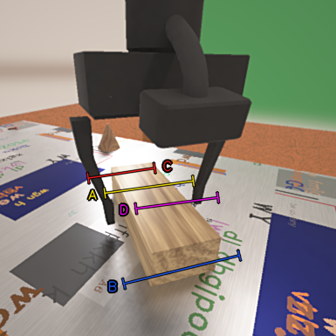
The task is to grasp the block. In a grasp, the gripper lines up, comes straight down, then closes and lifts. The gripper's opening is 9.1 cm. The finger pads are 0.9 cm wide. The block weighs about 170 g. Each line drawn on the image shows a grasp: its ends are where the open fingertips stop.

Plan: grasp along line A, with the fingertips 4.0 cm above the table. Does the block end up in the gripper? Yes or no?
No
